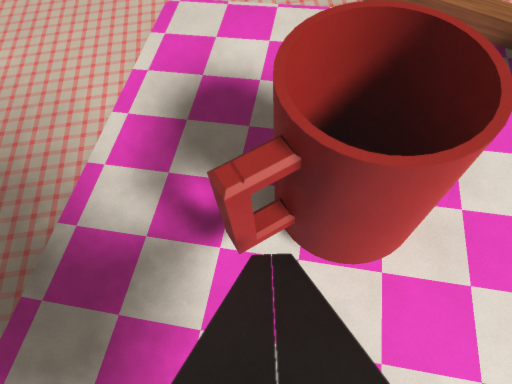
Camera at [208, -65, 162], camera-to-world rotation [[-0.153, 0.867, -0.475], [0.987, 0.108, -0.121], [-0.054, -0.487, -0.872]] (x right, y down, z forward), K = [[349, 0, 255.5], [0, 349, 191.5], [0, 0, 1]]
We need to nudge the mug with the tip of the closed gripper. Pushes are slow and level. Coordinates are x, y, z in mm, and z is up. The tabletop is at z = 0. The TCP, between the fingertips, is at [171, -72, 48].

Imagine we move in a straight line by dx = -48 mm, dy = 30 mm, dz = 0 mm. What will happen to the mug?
It slides, and turns counterclockwise by about 20° (seen from above).

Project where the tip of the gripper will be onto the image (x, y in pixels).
[362, 151]

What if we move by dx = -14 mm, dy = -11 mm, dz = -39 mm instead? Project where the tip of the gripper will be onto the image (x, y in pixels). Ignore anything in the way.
[252, 254]

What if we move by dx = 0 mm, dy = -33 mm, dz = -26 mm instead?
[192, 267]

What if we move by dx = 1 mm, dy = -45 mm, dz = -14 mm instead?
[156, 257]

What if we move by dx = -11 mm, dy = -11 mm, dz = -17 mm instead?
[249, 242]

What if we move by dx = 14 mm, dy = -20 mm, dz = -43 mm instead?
[222, 316]

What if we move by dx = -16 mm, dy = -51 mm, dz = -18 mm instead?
[158, 222]
